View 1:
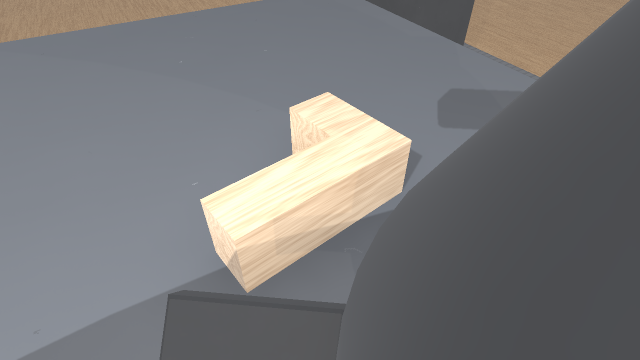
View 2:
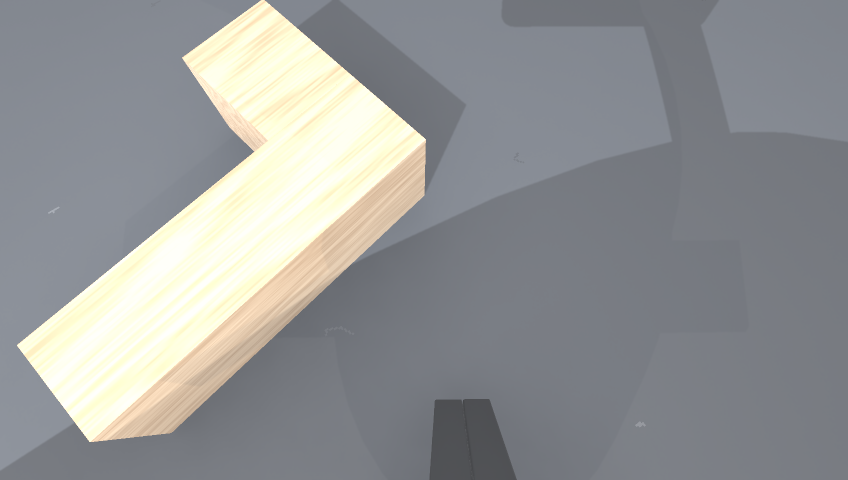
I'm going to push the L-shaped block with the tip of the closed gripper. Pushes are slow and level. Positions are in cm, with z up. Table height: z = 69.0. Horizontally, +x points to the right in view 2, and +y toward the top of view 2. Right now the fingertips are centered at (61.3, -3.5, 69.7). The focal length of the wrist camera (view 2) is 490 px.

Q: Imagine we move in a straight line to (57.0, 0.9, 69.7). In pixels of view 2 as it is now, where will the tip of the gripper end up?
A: (296, 244)

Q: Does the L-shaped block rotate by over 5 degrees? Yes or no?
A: No
